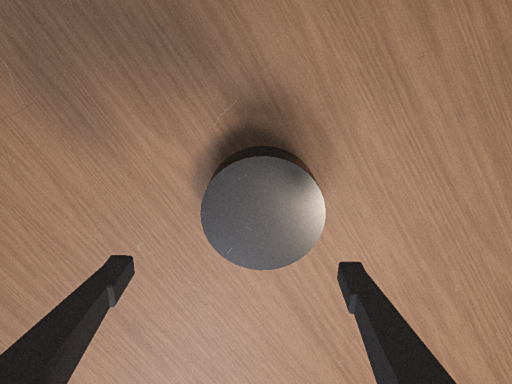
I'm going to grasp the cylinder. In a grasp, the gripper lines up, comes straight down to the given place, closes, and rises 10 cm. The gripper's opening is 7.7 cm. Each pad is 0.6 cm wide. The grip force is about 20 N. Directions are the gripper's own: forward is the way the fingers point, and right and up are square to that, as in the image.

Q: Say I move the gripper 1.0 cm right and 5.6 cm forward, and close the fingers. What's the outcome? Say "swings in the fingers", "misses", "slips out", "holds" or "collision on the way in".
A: holds

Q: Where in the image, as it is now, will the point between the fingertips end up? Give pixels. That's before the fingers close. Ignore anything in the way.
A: (262, 208)

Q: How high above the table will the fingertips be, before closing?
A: 1.1 cm
